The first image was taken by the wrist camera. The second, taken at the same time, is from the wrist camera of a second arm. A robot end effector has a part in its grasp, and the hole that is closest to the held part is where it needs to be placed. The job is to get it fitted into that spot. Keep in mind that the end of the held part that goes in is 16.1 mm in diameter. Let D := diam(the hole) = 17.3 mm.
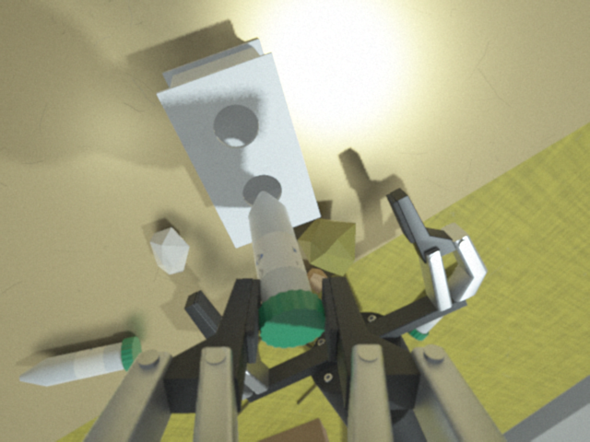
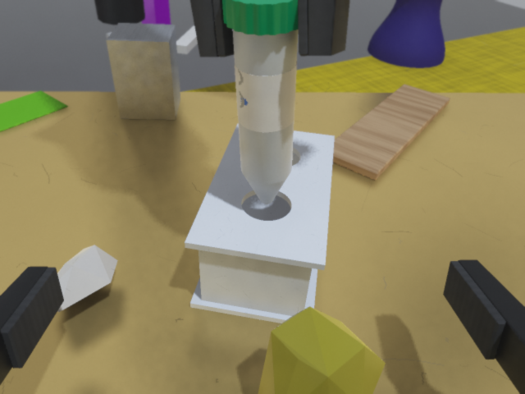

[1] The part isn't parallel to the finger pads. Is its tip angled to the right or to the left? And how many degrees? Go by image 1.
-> 11 deg left
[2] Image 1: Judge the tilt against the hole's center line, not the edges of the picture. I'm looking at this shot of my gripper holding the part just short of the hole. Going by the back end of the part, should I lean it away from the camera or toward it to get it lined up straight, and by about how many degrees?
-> Toward the camera, 5°
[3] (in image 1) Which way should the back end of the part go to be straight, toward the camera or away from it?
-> Toward the camera, by 5°.
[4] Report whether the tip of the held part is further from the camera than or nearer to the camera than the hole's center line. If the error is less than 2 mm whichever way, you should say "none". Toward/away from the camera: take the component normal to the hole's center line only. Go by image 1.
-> none
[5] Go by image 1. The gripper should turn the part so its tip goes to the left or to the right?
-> So the tip goes to the left.
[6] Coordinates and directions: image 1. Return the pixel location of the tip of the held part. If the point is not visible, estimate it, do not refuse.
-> [263, 194]
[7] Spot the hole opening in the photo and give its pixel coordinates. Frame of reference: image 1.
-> [262, 192]
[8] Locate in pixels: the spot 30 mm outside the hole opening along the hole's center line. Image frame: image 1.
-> [275, 233]
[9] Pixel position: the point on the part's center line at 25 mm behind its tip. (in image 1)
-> [272, 233]
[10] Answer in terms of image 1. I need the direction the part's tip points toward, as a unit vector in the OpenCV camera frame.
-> [-0.20, -0.64, 0.74]
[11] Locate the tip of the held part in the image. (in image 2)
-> [266, 200]
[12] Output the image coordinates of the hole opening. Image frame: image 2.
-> [266, 203]
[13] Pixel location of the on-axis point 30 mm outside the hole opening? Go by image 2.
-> [272, 126]
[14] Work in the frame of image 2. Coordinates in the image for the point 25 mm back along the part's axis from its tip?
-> [266, 139]
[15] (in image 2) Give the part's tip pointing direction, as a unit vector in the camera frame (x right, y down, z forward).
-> [0.02, 0.73, 0.68]
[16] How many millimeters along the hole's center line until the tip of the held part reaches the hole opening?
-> 2 mm
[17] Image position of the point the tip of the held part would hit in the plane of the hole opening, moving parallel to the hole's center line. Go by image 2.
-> [266, 204]
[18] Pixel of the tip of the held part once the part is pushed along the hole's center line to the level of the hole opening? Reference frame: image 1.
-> [262, 192]
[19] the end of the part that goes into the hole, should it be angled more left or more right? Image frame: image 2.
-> left
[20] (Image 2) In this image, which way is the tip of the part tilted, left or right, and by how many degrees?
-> Right, 3 degrees
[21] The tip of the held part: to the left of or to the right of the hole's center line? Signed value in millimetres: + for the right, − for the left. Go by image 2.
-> 0
